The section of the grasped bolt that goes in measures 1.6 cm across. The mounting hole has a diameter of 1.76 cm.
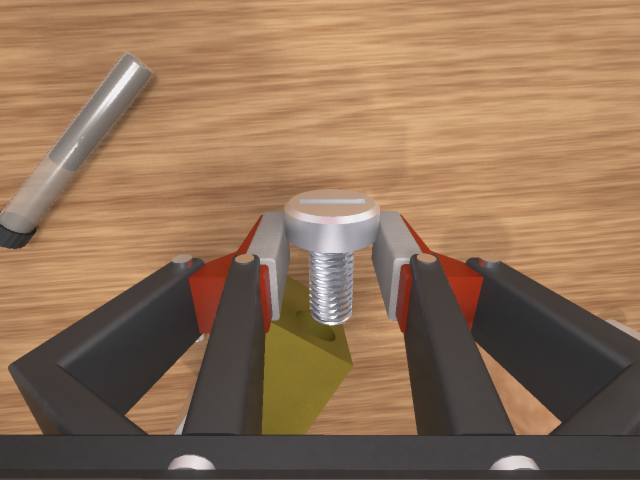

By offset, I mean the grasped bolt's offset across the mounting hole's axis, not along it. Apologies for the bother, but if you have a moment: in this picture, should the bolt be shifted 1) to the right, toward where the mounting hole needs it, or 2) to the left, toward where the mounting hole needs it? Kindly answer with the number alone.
2
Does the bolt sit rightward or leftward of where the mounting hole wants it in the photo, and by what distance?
Rightward, 2.0 mm
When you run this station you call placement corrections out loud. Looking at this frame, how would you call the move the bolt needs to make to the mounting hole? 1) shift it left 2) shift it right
1
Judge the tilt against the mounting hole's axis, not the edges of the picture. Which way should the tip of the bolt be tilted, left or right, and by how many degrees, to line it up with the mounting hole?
Left, 26 degrees
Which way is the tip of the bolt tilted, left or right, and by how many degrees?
Right, 26 degrees
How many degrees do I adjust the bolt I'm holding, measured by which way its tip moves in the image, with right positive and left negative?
-26°
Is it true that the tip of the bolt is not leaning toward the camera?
Yes
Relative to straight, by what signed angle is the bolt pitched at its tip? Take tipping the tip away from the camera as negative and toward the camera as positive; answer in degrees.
-24°
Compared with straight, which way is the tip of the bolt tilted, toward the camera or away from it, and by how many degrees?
Away from the camera, 24°
